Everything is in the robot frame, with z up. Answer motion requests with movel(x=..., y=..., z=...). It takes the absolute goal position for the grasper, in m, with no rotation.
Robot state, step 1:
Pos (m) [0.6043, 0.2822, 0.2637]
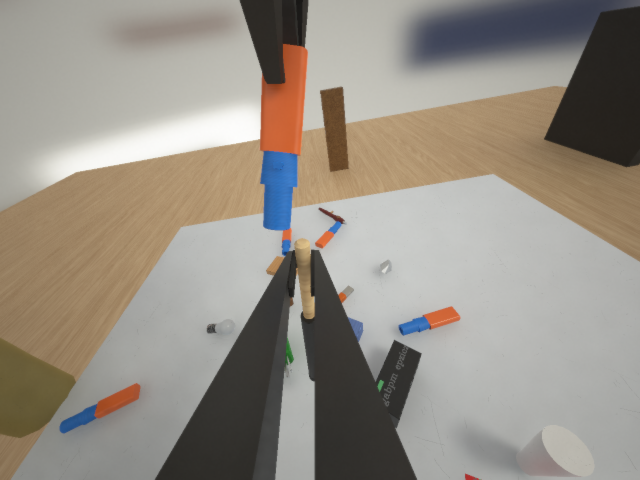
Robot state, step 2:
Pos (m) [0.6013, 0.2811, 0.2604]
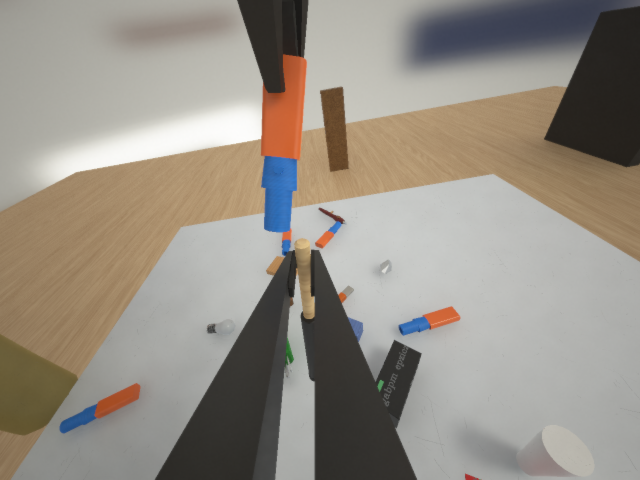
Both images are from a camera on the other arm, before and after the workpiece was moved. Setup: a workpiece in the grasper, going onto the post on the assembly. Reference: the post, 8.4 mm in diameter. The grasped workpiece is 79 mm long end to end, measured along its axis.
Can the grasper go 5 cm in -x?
movel(x=0.5513, y=0.2811, z=0.2604)
